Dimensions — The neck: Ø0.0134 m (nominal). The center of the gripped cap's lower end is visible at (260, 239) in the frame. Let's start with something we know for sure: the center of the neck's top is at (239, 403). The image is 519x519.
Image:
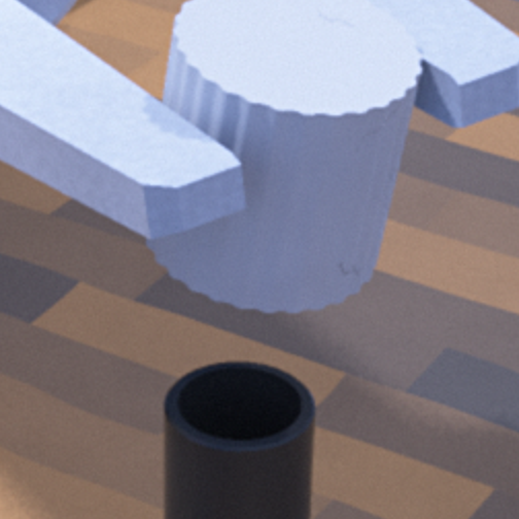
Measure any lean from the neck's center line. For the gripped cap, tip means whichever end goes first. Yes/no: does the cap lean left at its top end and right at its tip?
no
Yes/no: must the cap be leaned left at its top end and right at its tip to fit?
yes
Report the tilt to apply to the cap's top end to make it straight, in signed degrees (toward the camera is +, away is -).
-4°
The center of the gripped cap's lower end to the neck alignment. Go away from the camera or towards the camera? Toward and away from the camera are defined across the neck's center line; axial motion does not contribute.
away
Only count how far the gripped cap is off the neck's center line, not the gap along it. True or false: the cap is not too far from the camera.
True
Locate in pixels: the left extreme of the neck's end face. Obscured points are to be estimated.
(163, 401)
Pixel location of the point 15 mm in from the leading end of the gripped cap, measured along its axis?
(290, 86)
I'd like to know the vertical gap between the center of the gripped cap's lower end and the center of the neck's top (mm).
18.5 mm
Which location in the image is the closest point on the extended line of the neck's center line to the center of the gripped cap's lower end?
(244, 223)
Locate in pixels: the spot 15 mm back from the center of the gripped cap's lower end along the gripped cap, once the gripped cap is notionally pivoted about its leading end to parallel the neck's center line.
(265, 77)
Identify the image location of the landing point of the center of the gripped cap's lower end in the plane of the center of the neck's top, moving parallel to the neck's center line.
(255, 420)
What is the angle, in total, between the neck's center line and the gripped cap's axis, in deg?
8 degrees
